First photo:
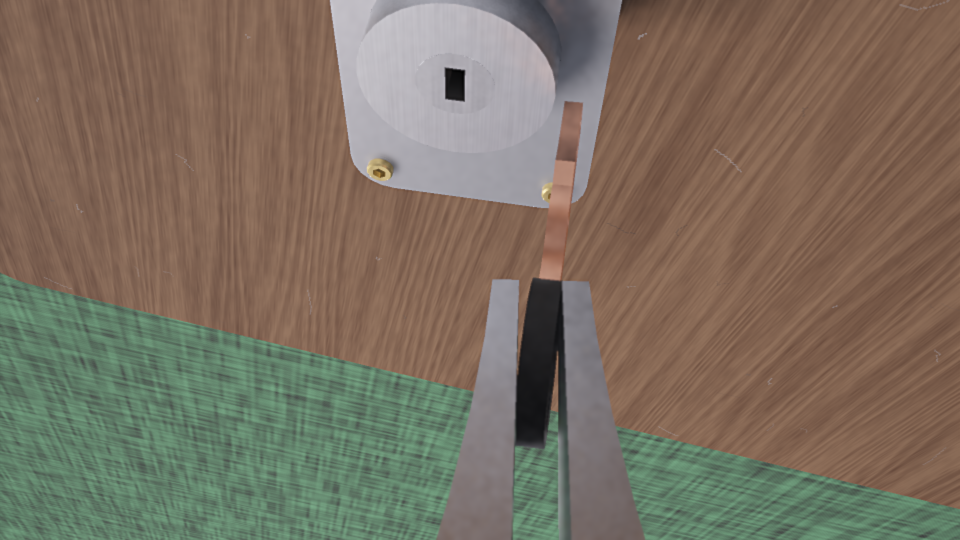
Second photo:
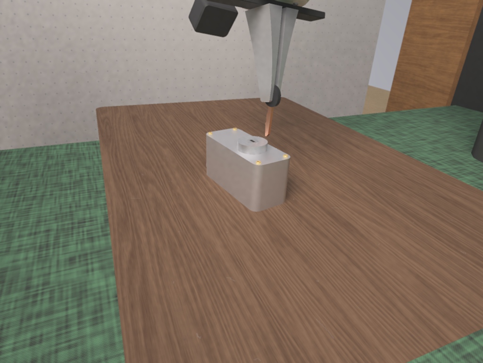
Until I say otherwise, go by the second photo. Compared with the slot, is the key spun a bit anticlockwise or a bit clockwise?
anticlockwise
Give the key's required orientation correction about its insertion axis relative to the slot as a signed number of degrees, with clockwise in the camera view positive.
4°
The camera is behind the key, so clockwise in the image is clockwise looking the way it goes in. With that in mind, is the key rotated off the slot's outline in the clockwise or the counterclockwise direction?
It's rotated off in the counterclockwise direction.
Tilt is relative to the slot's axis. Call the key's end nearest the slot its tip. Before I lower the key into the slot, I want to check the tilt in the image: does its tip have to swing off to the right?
Yes
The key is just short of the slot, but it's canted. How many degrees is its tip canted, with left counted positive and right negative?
+3°
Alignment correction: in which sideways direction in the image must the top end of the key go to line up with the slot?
Left
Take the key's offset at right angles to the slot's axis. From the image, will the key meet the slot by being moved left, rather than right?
Yes
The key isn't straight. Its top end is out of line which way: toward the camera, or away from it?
toward
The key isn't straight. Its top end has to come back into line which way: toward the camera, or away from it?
away
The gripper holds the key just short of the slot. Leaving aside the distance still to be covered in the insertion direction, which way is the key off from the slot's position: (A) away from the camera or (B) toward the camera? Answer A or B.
A
